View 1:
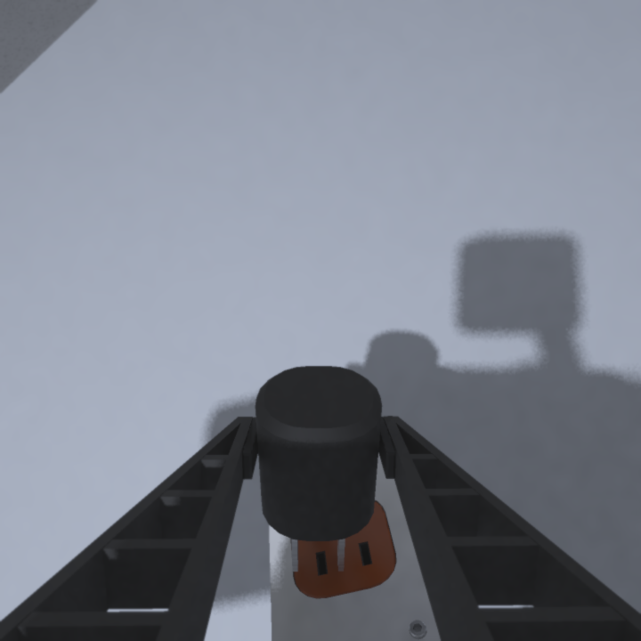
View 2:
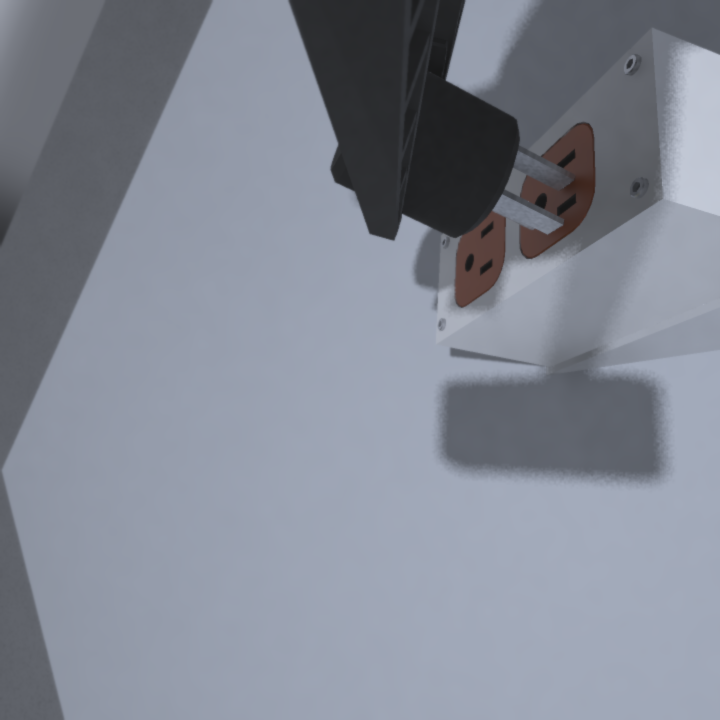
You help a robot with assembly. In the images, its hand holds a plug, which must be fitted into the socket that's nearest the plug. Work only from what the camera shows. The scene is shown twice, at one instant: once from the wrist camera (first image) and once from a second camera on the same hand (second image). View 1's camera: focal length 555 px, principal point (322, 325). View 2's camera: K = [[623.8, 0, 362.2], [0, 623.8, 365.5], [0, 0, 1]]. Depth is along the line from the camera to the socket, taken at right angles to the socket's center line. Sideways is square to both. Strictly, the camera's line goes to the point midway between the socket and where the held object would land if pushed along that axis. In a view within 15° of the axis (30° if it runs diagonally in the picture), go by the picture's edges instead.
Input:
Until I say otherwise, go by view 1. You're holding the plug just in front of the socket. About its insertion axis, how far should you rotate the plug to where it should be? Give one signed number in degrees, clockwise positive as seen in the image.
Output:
-5°
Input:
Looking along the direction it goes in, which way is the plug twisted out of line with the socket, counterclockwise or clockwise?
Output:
It's twisted 5° clockwise out of line.
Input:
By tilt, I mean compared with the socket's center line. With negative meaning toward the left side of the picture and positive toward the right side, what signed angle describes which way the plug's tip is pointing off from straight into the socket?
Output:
-12°
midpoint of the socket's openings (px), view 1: (341, 543)
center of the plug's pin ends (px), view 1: (317, 546)
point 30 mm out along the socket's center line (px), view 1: (320, 470)
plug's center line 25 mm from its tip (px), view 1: (318, 484)
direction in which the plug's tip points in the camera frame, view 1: [-0.01, 0.86, 0.50]
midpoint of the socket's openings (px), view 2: (553, 193)
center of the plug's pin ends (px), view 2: (550, 213)
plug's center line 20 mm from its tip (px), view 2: (482, 179)
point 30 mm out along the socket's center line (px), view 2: (449, 162)
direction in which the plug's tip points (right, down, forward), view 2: [0.90, 0.36, 0.24]
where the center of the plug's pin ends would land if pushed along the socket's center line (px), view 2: (555, 215)
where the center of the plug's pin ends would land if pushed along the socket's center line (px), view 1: (318, 550)
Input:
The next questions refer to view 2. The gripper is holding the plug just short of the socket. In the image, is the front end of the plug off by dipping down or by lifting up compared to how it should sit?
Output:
down
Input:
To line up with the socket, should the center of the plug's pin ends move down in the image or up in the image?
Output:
up
